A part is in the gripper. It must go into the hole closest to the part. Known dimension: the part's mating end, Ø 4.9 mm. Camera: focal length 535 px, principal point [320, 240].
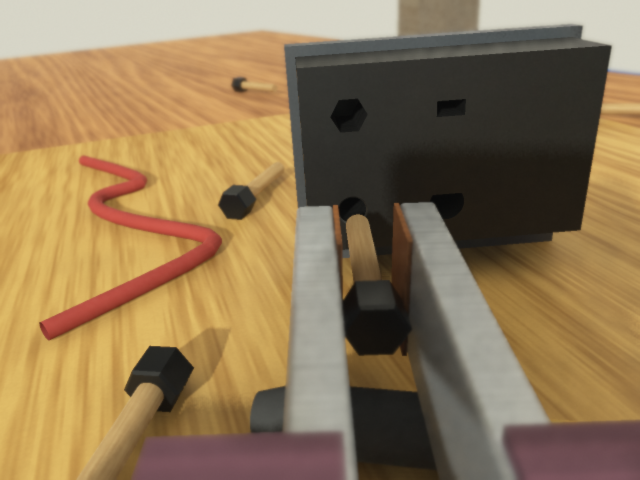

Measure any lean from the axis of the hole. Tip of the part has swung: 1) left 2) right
2
